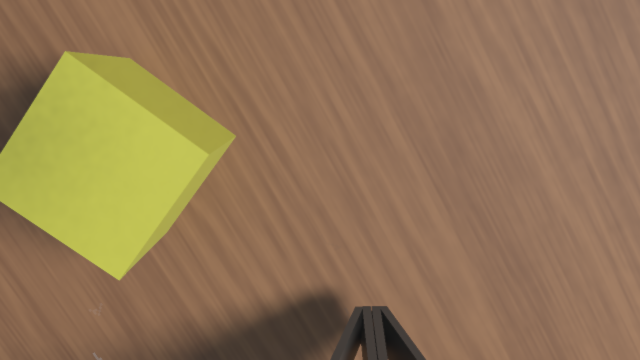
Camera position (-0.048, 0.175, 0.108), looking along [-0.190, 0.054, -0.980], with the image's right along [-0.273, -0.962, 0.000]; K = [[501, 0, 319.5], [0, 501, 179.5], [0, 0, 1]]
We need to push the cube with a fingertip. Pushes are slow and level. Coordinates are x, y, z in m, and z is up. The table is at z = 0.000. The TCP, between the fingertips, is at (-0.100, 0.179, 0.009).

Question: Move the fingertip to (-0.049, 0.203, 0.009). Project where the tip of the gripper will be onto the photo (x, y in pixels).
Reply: (186, 120)

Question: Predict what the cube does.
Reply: It slides, and turns counterclockwise by about 25° (seen from above).
